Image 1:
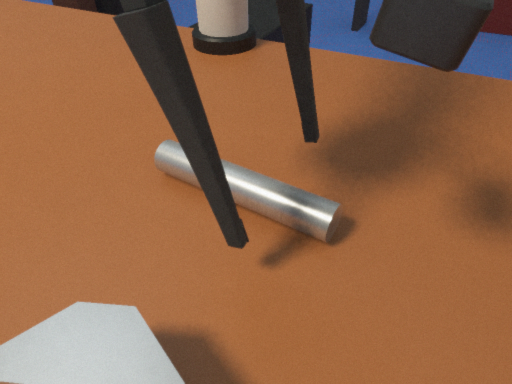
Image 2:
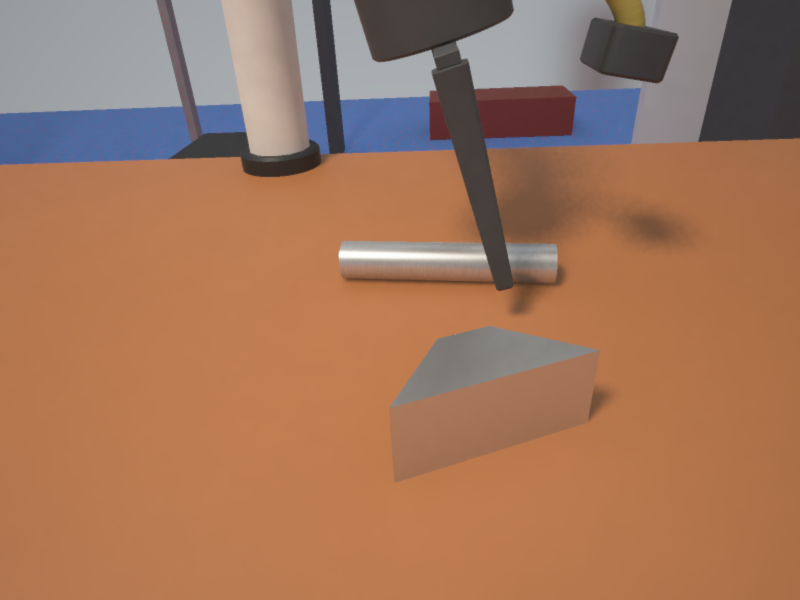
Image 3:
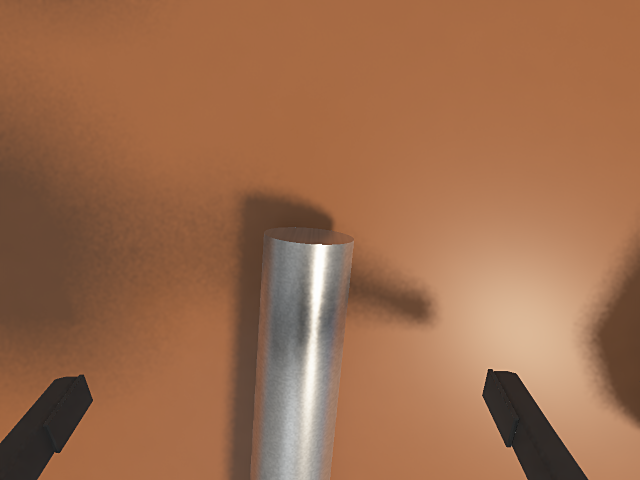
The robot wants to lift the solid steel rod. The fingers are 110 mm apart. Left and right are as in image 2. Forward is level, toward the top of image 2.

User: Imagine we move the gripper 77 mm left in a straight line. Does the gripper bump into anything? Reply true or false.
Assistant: false
